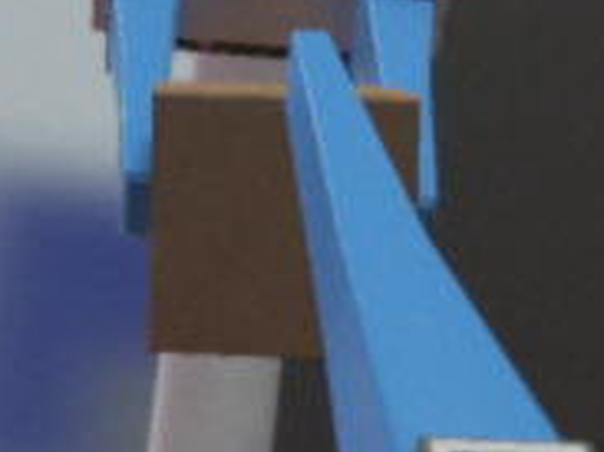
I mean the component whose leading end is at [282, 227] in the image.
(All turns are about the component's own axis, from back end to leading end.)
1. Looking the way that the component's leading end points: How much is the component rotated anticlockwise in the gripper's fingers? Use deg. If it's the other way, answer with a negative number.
-3
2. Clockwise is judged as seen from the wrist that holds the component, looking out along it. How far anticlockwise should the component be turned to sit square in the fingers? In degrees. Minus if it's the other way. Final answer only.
3
